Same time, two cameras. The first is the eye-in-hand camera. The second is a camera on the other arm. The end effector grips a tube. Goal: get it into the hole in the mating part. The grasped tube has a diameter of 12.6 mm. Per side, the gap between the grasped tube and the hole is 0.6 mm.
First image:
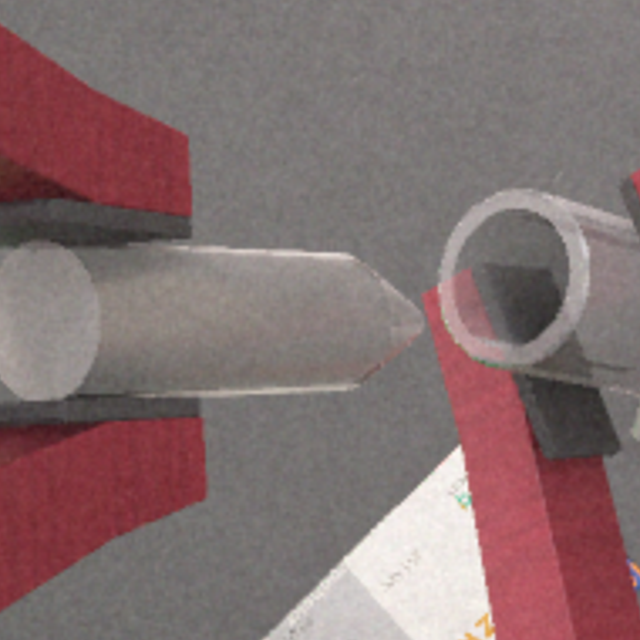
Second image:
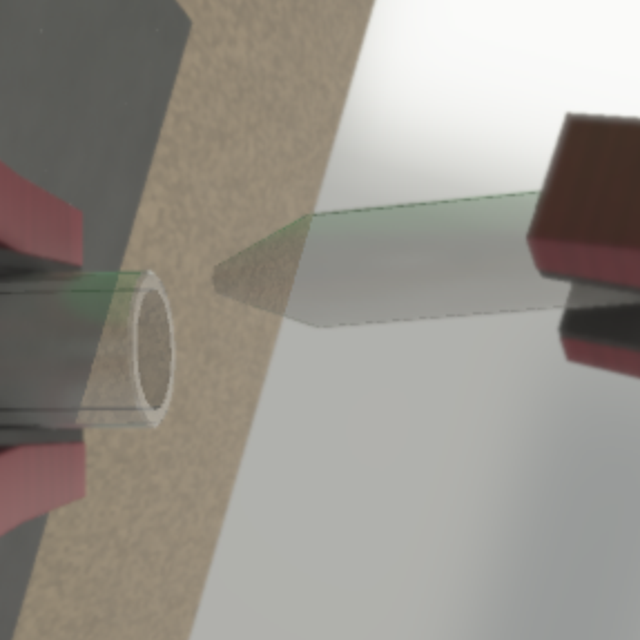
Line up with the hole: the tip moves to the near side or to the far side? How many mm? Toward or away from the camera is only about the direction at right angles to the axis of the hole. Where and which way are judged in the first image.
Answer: near side, 5 mm
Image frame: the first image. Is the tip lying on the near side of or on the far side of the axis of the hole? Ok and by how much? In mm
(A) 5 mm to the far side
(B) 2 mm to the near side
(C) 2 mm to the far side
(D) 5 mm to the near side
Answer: A
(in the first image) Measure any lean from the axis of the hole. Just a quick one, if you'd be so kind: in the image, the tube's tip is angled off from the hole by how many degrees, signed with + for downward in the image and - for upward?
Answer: -7°
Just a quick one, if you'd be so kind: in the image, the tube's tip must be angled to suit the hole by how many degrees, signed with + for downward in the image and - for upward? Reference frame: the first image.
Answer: +7°
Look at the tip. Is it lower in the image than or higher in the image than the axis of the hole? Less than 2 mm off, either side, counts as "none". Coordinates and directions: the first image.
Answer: lower
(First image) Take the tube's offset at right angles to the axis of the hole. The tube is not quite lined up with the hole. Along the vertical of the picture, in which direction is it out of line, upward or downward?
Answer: Downward
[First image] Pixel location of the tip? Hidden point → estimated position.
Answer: (410, 322)
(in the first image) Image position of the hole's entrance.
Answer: (510, 278)
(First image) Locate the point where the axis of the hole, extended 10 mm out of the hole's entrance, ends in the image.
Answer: (450, 263)
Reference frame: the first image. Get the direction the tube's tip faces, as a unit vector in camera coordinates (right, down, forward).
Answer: [0.53, -0.03, 0.85]
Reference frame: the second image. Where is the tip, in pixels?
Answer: (217, 280)
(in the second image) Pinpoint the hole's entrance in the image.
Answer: (154, 349)
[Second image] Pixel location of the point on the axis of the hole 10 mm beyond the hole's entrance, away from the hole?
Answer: (240, 347)
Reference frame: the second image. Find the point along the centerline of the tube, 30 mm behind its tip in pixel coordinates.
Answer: (482, 255)
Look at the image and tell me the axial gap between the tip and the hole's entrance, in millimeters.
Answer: 8 mm
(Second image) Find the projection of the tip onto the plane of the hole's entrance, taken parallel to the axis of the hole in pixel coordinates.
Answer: (147, 282)
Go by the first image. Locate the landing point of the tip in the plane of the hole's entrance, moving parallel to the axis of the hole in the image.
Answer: (459, 332)
